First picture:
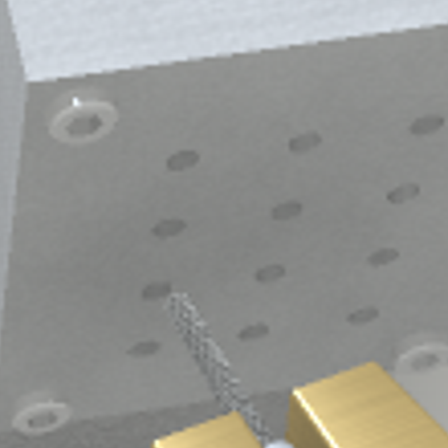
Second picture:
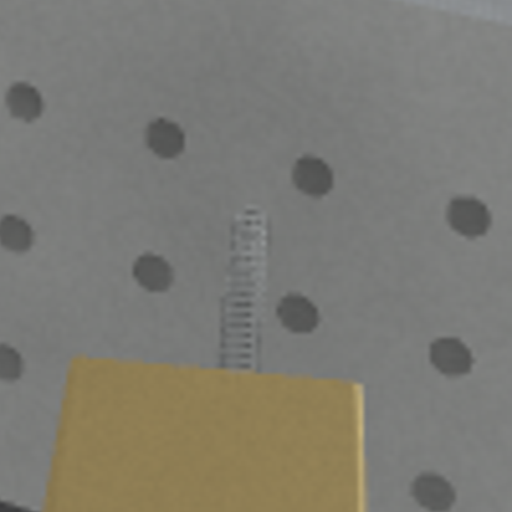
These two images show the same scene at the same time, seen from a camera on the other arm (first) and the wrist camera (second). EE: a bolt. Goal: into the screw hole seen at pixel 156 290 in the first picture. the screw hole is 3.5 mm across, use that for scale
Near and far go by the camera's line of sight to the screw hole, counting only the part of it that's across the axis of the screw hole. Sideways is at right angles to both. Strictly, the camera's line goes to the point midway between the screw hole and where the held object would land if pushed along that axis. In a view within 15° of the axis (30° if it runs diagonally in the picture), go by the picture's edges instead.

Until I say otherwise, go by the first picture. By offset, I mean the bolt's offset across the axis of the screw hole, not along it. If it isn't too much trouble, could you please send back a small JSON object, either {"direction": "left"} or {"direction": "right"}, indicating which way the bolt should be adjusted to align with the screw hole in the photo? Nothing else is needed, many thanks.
{"direction": "left"}

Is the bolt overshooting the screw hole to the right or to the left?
right

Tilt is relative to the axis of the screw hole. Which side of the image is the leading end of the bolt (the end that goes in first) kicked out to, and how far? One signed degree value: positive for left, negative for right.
12°

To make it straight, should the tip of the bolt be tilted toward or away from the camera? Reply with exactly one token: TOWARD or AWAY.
TOWARD

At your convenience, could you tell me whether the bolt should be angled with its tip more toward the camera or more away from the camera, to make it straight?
Toward

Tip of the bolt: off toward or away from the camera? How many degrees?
Away, 8°

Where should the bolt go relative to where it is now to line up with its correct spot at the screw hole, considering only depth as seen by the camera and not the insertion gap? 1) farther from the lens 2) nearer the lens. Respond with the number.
1
